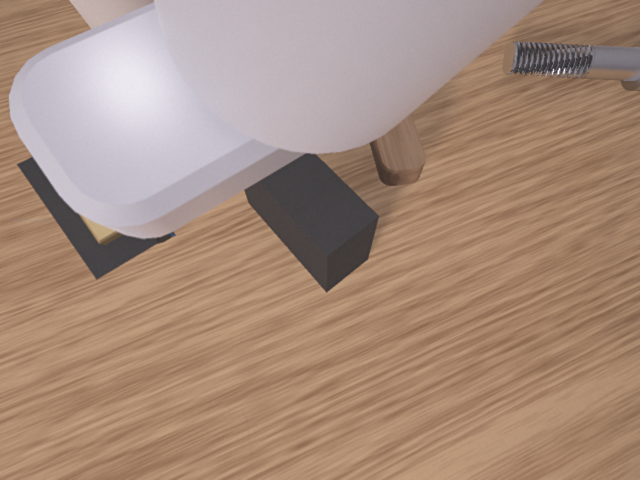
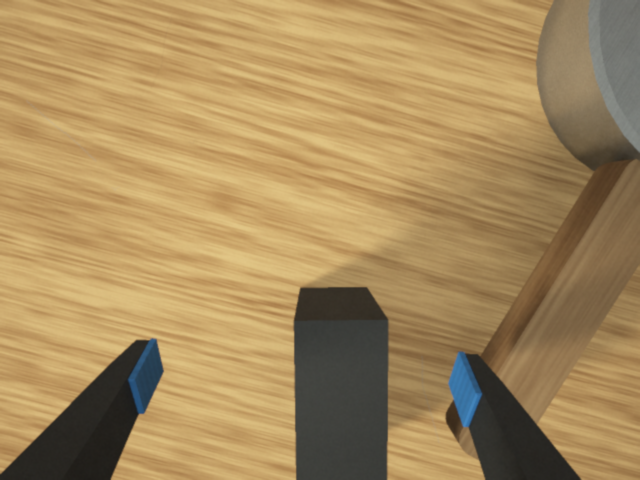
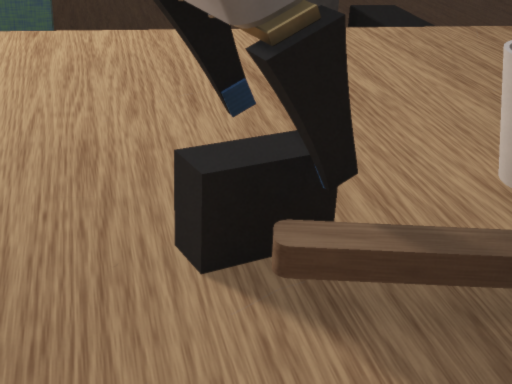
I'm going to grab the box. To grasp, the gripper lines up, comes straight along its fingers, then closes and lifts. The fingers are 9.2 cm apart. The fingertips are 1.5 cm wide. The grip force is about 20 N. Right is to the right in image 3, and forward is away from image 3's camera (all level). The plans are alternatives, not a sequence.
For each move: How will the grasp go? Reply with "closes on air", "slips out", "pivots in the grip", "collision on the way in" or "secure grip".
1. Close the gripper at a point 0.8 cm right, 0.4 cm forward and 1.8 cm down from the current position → secure grip
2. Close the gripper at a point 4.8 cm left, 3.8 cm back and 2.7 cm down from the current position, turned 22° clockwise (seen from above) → slips out
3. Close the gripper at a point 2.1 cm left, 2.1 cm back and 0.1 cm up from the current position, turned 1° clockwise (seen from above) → secure grip
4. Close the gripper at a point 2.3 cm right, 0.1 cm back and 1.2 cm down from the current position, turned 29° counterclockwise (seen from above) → slips out
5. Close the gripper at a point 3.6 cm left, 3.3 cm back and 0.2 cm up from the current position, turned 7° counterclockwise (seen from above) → secure grip
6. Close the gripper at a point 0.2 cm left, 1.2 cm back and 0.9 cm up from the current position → closes on air
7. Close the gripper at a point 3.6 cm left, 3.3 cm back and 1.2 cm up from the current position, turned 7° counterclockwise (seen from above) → closes on air
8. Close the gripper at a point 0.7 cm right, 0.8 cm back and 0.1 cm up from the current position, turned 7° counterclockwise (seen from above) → secure grip
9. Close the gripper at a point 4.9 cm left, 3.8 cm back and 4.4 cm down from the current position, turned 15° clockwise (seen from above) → collision on the way in
